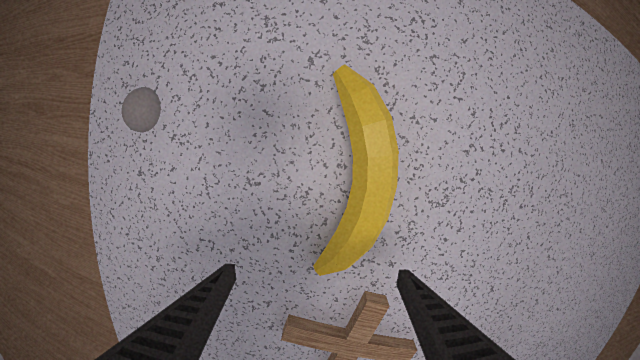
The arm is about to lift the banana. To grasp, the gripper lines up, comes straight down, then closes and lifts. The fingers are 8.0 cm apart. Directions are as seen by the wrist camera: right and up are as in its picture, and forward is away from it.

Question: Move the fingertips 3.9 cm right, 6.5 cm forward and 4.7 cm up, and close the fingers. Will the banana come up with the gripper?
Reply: Yes

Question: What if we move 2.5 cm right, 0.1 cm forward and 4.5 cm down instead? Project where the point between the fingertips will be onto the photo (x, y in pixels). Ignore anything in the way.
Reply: [363, 350]

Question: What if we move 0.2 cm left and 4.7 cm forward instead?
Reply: [314, 252]

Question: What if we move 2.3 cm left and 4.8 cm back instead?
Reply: [243, 323]

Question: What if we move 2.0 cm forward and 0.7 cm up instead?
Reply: [316, 253]

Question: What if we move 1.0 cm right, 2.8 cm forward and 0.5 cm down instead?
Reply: [334, 269]

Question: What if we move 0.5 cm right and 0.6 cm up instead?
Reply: [326, 266]
